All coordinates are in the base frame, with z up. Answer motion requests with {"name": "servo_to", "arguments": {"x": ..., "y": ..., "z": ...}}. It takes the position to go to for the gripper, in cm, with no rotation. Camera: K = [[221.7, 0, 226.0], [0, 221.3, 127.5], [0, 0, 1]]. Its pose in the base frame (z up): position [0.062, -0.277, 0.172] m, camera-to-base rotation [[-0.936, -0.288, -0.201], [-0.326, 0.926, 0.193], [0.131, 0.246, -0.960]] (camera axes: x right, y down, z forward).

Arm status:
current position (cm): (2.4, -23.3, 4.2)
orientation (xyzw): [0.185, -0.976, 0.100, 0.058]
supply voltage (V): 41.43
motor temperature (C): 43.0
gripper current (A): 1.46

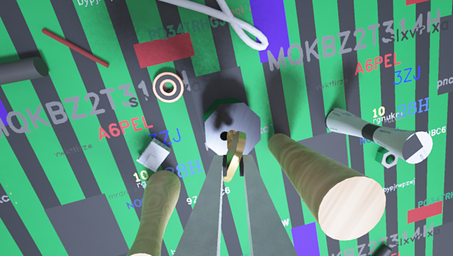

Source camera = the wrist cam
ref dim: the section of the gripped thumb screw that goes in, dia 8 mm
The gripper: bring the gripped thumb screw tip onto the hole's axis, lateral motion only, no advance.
{"name": "servo_to", "arguments": {"x": 2.6, "y": -22.6, "z": 4.2}}
